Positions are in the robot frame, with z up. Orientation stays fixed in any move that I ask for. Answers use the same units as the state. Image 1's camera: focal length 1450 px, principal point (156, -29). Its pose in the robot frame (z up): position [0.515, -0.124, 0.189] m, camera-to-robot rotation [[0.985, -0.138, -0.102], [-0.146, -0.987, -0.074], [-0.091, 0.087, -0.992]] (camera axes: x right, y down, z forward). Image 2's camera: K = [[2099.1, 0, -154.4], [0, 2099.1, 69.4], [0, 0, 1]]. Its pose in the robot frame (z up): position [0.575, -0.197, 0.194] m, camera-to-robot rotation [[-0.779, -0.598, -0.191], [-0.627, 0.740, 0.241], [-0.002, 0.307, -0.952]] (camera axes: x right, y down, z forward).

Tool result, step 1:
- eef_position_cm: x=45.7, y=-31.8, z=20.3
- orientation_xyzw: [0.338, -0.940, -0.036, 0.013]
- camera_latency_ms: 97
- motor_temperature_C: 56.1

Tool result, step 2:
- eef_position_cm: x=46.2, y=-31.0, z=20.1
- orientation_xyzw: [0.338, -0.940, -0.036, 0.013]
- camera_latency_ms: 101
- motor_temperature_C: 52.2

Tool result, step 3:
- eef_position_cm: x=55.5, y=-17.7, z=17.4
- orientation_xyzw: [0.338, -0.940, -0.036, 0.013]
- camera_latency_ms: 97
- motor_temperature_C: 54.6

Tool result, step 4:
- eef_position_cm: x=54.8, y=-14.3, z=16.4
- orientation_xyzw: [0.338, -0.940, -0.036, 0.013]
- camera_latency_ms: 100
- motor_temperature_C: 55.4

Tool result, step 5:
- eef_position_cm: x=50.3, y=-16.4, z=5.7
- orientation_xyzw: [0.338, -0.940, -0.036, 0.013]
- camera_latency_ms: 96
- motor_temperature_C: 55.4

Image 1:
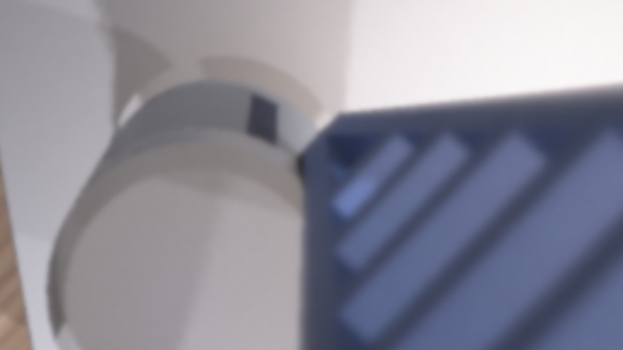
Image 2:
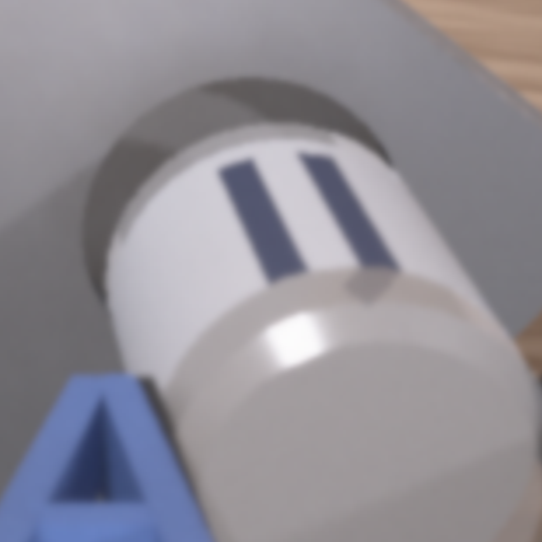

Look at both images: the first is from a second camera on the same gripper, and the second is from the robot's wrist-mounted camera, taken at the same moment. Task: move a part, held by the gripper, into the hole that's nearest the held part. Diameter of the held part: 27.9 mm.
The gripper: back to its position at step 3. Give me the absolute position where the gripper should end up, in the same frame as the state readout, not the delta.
x=55.5, y=-17.7, z=17.4

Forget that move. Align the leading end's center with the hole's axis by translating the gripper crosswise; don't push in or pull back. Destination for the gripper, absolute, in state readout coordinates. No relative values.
x=50.3, y=-16.4, z=5.7
